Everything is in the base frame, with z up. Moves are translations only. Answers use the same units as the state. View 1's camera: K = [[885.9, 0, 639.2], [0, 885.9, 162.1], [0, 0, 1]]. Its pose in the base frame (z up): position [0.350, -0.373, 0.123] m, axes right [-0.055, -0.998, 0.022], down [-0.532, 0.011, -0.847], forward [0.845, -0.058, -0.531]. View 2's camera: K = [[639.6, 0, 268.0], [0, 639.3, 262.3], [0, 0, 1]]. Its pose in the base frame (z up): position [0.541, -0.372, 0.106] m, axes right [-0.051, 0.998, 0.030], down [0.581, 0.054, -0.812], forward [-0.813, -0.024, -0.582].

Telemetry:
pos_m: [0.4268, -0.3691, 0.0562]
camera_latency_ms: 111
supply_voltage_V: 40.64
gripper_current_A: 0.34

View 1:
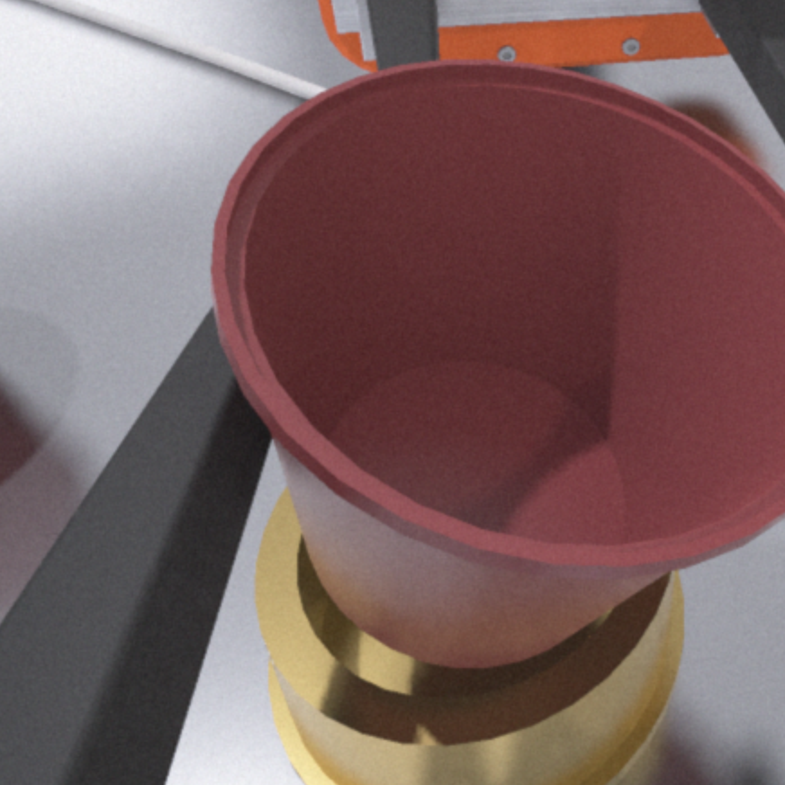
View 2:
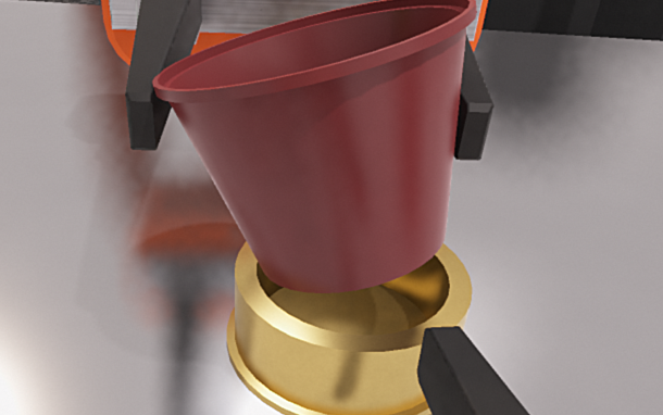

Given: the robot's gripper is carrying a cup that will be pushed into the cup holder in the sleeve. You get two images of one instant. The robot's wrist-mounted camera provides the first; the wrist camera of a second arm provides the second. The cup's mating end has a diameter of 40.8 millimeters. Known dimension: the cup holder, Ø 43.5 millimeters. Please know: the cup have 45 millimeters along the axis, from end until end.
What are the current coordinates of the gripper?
[0.4268, -0.3691, 0.0562]
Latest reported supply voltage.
40.64 V
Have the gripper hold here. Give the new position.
[0.4268, -0.3691, 0.0562]
